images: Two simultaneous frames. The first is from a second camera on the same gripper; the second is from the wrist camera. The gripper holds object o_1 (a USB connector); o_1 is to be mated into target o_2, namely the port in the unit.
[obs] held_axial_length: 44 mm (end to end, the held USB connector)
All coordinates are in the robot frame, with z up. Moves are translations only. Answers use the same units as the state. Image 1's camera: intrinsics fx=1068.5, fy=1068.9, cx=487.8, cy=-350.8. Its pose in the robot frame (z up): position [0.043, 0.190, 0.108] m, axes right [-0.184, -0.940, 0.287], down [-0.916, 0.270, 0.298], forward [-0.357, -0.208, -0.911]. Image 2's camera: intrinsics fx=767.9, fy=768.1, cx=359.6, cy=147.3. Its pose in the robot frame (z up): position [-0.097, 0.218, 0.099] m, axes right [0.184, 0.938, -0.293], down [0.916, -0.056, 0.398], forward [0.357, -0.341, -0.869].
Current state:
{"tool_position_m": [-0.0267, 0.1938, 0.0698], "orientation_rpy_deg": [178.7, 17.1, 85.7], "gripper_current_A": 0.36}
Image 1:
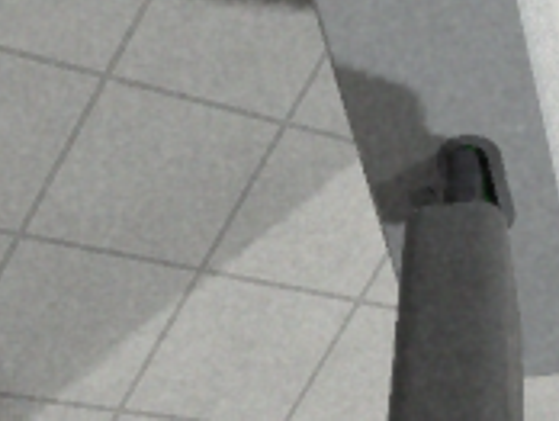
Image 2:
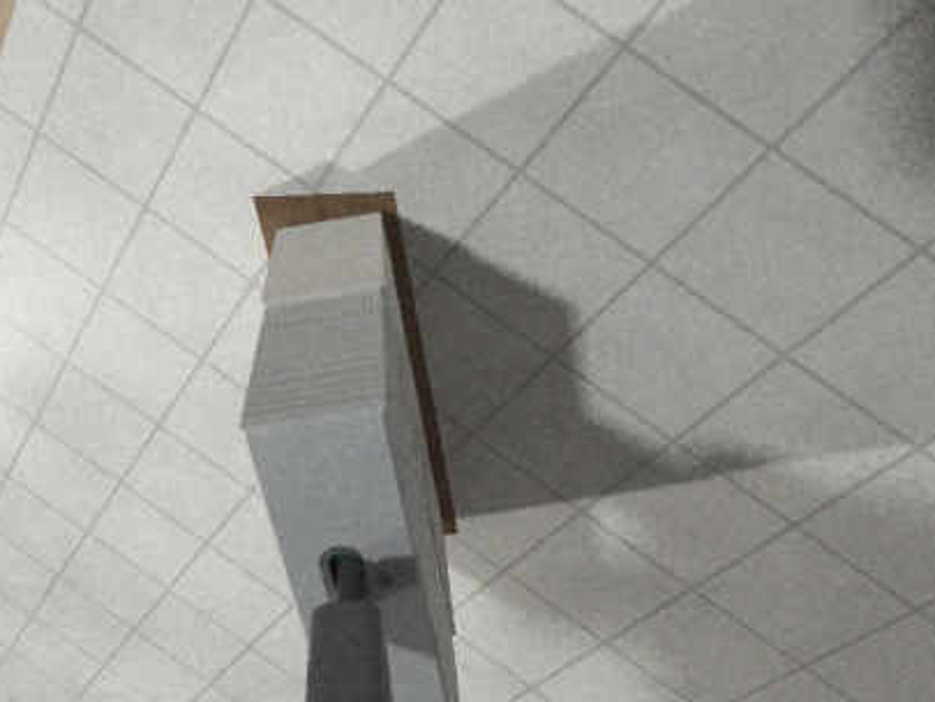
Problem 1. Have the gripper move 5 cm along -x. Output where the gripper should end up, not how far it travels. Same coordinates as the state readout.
[-0.0767, 0.1938, 0.0698]
